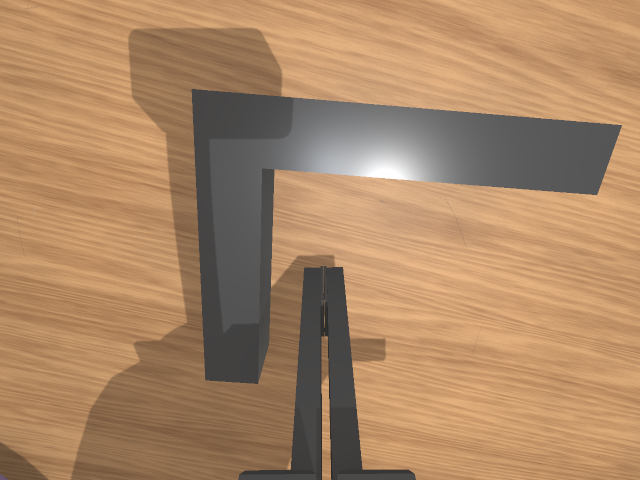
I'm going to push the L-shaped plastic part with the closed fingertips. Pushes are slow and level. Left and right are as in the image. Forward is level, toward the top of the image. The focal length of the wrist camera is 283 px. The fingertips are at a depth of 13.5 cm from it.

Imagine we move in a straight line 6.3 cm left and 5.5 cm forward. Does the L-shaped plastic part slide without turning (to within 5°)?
No
